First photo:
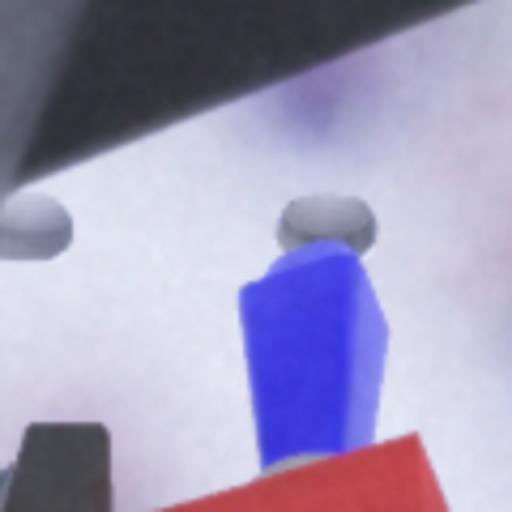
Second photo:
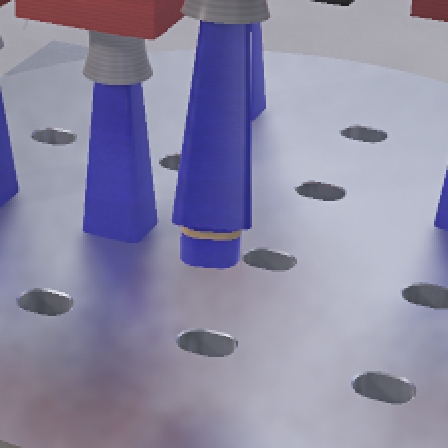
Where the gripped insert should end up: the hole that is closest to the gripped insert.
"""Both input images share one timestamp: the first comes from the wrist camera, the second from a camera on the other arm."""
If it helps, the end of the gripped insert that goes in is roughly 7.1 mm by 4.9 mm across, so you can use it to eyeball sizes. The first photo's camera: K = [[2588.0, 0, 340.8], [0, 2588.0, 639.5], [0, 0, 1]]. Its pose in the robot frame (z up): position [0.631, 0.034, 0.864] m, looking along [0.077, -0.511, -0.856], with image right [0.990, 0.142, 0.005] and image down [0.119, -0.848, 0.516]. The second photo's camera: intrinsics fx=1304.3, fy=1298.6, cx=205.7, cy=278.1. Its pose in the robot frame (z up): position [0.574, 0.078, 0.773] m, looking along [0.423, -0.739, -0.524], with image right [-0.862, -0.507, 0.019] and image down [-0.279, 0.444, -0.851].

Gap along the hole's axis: 14 mm
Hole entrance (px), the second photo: [206, 342]
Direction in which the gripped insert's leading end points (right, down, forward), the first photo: [-0.01, -0.61, 0.79]
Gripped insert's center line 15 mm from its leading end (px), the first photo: [313, 387]
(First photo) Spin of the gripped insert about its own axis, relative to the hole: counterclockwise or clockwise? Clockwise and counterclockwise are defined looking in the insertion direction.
Counterclockwise
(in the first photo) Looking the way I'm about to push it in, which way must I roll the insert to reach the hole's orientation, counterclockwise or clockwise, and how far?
Clockwise, 20°.
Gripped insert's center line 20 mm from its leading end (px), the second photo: [220, 98]
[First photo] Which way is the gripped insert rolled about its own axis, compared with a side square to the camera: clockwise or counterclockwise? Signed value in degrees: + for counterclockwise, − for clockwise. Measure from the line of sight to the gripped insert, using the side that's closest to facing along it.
+20
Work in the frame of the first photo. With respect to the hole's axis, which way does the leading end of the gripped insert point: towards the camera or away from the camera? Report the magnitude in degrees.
6 degrees towards
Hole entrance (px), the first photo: [327, 231]
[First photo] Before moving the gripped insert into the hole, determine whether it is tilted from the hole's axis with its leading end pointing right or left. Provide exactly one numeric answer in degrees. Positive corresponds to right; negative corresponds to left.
0
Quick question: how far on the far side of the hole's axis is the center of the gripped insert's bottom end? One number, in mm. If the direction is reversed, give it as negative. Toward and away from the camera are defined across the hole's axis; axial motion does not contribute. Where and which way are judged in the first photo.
-2
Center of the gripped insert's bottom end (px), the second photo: [209, 260]
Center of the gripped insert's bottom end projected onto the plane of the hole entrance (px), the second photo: [207, 353]
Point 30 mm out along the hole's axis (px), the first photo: [327, 405]
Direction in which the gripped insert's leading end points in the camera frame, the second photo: [-0.06, 0.90, 0.43]
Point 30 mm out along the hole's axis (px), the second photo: [211, 124]
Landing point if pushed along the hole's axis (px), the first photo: [314, 203]
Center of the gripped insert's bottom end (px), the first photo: [313, 274]
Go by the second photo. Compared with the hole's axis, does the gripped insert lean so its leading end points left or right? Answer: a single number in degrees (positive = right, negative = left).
-2
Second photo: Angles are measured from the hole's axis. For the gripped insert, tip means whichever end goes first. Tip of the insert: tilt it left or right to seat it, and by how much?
Right by 2°
